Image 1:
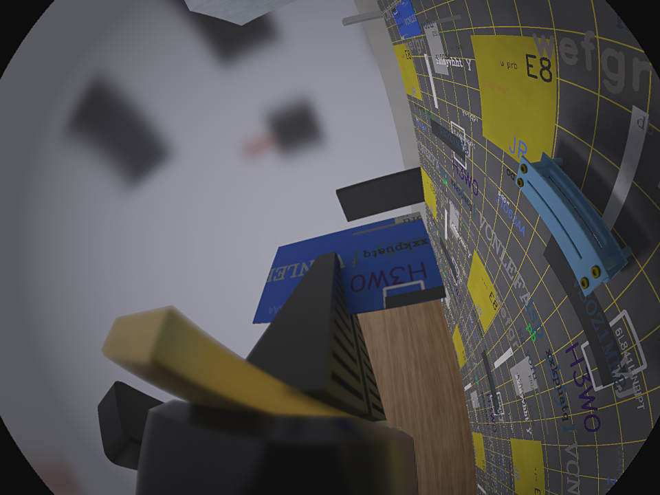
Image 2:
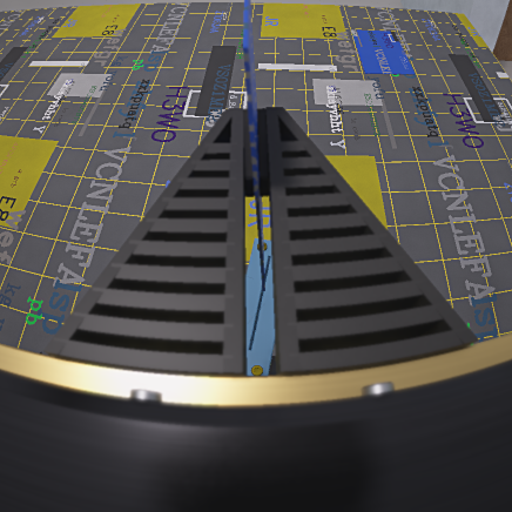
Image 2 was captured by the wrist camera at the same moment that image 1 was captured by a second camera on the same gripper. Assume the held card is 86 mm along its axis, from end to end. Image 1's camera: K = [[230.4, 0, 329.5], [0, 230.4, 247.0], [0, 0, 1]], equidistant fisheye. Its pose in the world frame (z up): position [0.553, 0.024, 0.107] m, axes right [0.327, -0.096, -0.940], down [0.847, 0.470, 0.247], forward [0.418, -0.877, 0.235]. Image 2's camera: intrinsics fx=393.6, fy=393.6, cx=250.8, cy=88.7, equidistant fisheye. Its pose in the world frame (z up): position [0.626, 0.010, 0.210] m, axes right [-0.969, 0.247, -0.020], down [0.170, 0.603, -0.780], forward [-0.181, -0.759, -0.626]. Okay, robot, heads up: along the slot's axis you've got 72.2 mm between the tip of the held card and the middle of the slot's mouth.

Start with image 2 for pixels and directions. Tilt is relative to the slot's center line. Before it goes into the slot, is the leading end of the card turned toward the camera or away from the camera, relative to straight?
toward

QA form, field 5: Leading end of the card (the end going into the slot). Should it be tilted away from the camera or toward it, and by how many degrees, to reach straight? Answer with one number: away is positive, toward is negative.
4.8°

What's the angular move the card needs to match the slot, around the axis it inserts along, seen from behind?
11.9 degrees clockwise

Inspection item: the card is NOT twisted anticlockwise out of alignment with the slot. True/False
False

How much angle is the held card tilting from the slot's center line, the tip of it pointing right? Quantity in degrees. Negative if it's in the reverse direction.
2.2

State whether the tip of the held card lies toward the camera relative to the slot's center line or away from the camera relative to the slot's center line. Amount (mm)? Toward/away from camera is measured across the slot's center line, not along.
away, 2.4 mm
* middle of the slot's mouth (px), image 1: (554, 215)
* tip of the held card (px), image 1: (431, 246)
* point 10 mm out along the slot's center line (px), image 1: (541, 219)
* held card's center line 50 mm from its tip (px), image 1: (327, 269)
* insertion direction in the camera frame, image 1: [0.94, -0.25, -0.23]
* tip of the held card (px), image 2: (261, 225)
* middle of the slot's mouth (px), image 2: (260, 300)
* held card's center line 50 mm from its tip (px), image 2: (254, 116)
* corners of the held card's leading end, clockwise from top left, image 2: (258, 174), (261, 174), (265, 287), (262, 287)
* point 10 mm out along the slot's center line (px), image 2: (260, 293)
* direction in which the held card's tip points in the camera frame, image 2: [0.06, 0.83, 0.56]
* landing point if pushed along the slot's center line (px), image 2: (261, 296)
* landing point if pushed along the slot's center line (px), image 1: (551, 211)

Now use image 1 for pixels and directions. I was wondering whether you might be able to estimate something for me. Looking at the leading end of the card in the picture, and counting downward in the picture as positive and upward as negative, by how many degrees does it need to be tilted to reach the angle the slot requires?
-2.0°

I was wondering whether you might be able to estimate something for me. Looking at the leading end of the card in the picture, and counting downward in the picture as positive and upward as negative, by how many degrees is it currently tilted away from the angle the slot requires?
+2.0°
